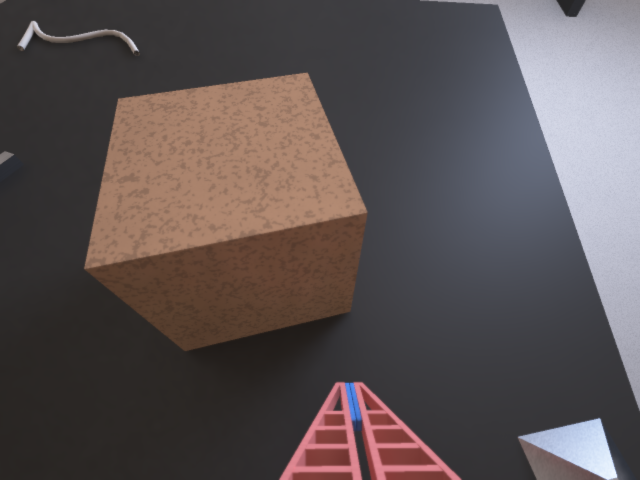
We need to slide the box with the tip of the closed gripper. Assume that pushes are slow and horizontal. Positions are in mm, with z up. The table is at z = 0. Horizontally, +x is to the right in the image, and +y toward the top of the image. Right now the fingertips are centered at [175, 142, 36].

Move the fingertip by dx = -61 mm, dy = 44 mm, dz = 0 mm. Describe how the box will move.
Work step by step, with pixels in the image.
The push goes from [349, 387] to [221, 291].
In the image, it goes mostly left.
The center of mass is at [244, 214]. Projected to the push's height, it's at [248, 226].
The push's line passes below the center of mass.
Pushing left, below the center of mass, turns it clockwise.
Answer: It slides, and turns clockwise by about 15° (seen from above).
